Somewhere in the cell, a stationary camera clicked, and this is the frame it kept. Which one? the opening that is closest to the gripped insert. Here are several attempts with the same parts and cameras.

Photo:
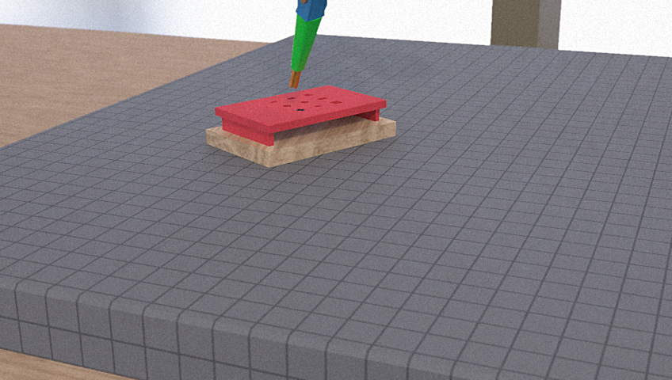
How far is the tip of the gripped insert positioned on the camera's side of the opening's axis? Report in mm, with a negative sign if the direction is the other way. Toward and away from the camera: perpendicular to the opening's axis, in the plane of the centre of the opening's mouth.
-0.9

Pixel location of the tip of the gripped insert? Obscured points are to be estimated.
x=293, y=85

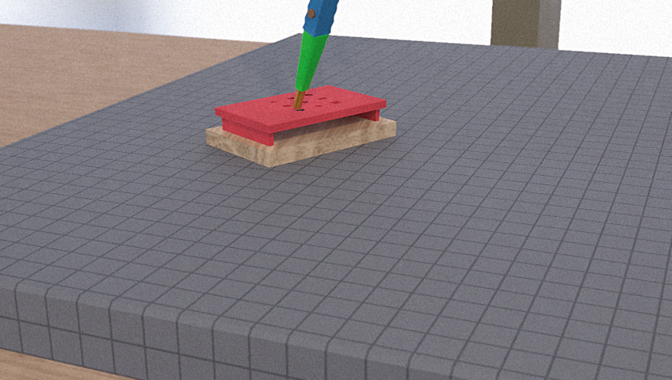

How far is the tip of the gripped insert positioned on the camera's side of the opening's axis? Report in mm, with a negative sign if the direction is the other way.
3.5

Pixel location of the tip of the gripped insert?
x=296, y=107

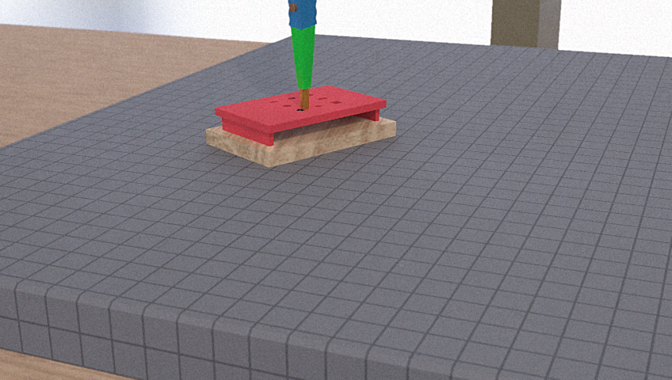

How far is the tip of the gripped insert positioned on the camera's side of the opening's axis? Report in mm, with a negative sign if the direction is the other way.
-1.8

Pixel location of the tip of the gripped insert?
x=304, y=108

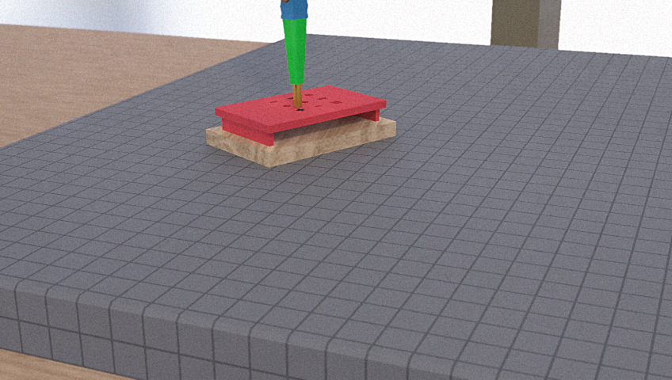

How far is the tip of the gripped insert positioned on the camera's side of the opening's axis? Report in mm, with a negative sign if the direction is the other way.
-2.8

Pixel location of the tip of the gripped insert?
x=297, y=106

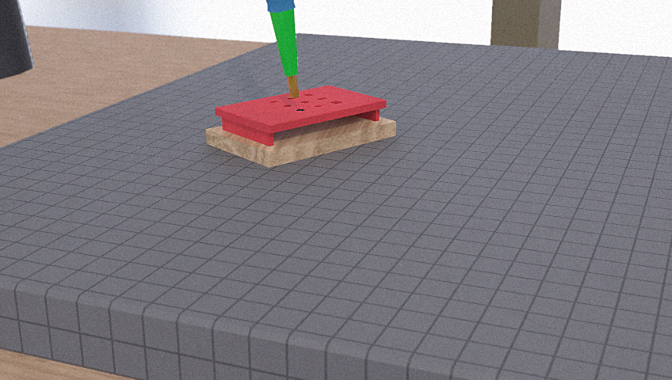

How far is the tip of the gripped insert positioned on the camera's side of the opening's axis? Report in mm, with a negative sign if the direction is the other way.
0.3

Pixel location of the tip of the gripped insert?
x=295, y=97
